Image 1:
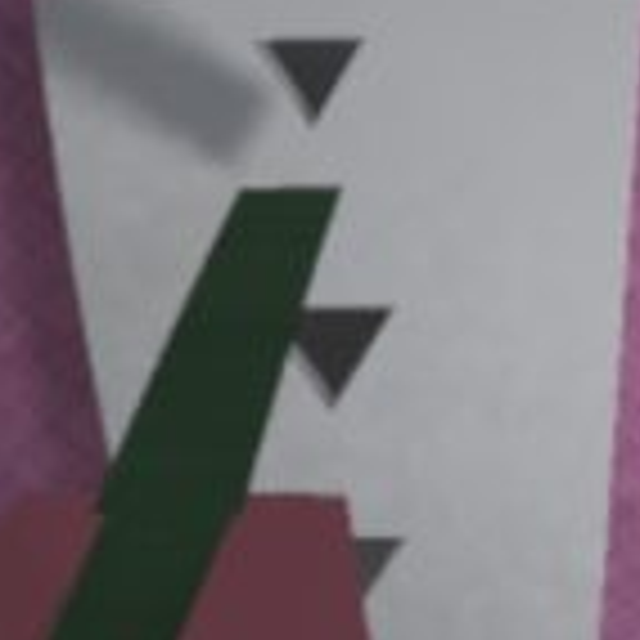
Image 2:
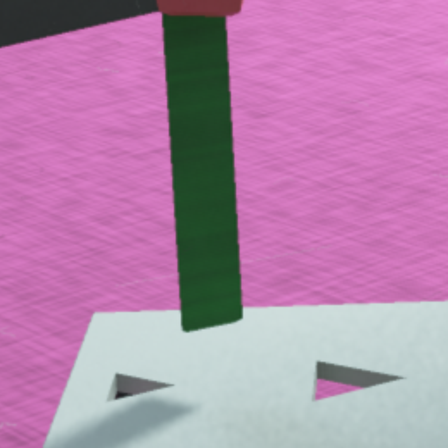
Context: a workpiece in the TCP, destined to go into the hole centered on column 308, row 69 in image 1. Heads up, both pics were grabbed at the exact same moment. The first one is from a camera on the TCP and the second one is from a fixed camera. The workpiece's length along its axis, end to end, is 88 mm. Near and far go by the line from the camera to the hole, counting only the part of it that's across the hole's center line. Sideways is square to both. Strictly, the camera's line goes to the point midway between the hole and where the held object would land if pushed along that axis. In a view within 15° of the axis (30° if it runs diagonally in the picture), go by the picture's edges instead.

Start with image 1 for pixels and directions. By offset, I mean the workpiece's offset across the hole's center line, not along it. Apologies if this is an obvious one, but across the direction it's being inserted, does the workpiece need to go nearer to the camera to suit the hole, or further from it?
nearer
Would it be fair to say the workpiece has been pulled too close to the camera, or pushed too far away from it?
pushed
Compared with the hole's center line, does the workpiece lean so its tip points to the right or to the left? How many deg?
2° left
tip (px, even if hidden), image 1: [294, 211]
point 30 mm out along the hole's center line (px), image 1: [249, 157]
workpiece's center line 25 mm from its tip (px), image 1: [255, 310]
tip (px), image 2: [204, 323]
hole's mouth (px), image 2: [132, 386]
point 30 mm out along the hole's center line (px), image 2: [119, 230]
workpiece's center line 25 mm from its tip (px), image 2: [196, 189]
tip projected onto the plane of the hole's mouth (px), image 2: [209, 384]
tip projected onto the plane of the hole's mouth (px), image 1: [313, 173]
